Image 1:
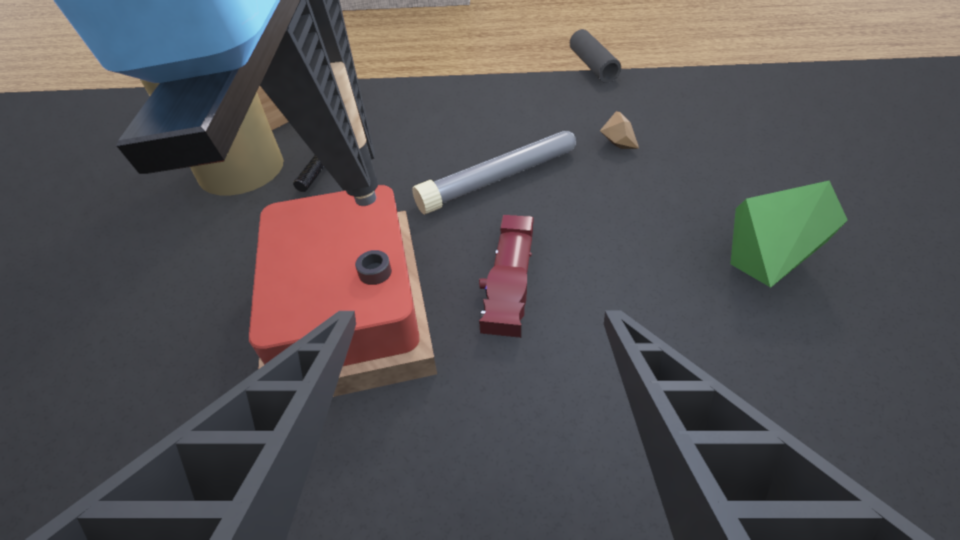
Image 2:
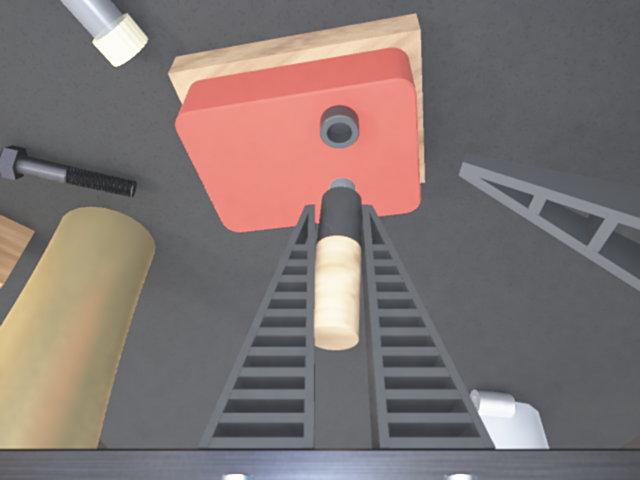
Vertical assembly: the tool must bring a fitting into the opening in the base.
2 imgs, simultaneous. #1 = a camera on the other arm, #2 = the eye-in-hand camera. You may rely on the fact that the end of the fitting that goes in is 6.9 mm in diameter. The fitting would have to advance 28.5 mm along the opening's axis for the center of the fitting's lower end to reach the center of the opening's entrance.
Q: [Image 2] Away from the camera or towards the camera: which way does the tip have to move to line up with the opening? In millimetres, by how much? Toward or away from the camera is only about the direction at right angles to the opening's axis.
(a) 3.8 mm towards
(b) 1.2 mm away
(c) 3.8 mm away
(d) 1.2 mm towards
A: c
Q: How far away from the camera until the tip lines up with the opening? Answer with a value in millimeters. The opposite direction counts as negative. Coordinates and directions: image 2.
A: 3.8
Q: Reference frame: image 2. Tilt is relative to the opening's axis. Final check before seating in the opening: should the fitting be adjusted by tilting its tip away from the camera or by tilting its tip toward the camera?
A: It should be adjusted by tilting its tip 3° away from the camera.
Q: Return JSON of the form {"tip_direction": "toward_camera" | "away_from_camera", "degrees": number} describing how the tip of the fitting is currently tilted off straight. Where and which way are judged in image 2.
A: {"tip_direction": "toward_camera", "degrees": 3}
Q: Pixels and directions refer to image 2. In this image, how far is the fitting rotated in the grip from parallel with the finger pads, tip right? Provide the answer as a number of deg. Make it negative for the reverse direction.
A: 4
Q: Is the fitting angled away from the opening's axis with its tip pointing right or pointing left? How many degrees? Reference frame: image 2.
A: 3 degrees right
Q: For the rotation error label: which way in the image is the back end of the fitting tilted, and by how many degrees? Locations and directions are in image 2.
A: Left, 3°
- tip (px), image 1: [366, 200]
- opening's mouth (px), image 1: [371, 261]
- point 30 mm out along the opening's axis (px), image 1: [353, 196]
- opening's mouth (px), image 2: [339, 133]
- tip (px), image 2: [342, 186]
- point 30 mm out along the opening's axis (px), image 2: [340, 201]
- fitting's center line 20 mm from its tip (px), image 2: [338, 248]
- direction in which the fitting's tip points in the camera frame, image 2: [0.08, -0.78, 0.62]
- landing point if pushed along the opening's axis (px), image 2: [341, 122]
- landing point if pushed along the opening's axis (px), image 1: [382, 261]
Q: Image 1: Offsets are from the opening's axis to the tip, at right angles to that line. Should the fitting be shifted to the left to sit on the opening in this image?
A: Yes
